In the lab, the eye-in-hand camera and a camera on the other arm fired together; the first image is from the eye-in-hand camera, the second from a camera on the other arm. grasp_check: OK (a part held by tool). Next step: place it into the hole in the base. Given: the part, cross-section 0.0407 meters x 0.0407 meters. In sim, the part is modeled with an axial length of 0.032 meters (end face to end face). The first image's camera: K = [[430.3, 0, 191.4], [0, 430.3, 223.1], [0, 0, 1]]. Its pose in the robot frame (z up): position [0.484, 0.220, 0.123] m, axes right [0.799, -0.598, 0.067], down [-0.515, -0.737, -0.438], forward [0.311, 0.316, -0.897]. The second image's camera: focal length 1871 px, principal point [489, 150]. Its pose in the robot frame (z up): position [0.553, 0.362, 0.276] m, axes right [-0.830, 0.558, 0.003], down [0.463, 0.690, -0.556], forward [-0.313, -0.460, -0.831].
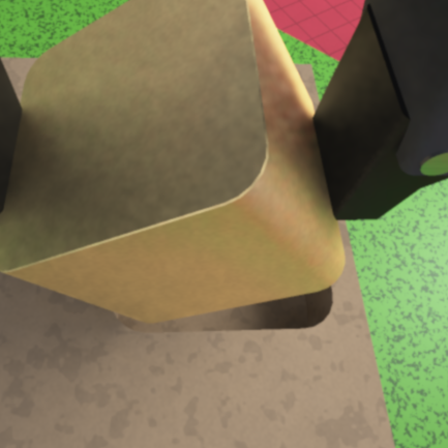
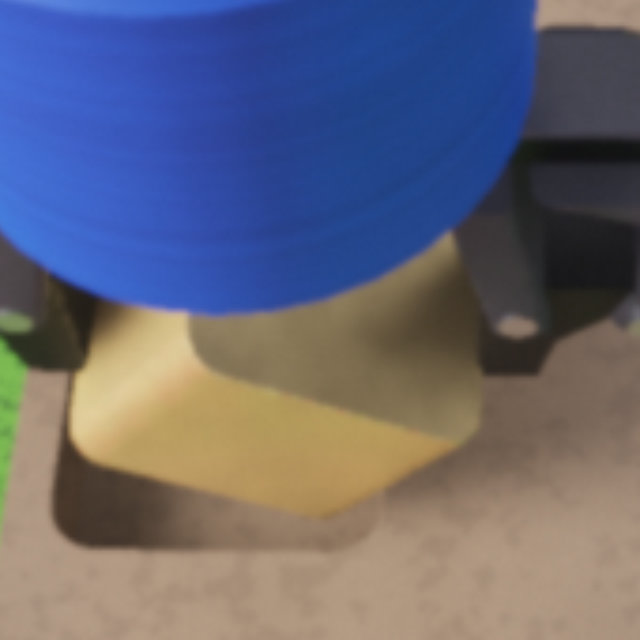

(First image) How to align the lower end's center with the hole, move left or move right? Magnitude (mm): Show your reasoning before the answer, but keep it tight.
Lower end at [220, 204], hole at [218, 226]
Gap along the axis ≈ 12.0 mm
Pushed straight in, it lands at [213, 231]
Its miss has a component of 3.3 px left
Scale that way ≈ 4.62 px/mm
Offset = 3.3 / 4.62 = 0.7 mm
=> 0.7 mm right
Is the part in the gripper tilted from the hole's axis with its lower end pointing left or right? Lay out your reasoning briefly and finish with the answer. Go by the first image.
Lower end at [220, 204]
30 mm back along its center line: [121, 113]
If it were straight, that would be at [250, 93]
The difference has a component of 122.3 px left
At about 7.47 px/mm, that's 122.3 / 7.47 = 16.4 mm
Its top leans asin(16.4 / 30) = 33° that way, so its lower end points right
=> right
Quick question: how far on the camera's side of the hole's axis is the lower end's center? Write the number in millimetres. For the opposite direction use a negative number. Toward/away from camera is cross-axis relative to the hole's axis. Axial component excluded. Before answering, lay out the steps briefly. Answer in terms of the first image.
The first image: lower end at [220, 204], hole at [218, 226]
The second image: lower end at [226, 349], hole at [227, 397]
Let g be the gap along the axis, d the offset away from the first image's camera, and s the offset to the right in the first image
s ≈ -0.7 mm
In the first image it looks 4.0 mm out along the axis: 0.45 g + 0.89 d + 0.01 s = 4.0
In the second image it looks 6.2 mm out along the axis: 0.46 g - 0.73 d + 0.51 s = 6.2
Solving: g = 11.9 mm, d = -1.5 mm
=> +1.5
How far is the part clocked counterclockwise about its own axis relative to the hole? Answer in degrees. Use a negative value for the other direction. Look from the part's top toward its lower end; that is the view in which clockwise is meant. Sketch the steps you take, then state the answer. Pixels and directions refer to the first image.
Across its lower end, its midline runs from [135, 231] to [327, 171]
Matched to the hole, that would run from [135, 231] to [327, 171]
So it's rolled about 0°
=> 0
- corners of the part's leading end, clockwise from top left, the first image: [137, 153], [308, 83], [351, 285], [132, 327]
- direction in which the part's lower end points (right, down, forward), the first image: [0.51, 0.39, 0.77]
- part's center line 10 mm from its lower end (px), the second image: [261, 322]
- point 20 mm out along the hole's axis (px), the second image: [209, 329]
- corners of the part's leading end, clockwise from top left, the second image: [106, 174], [364, 260], [347, 526], [64, 455]
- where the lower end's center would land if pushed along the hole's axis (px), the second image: [236, 389]
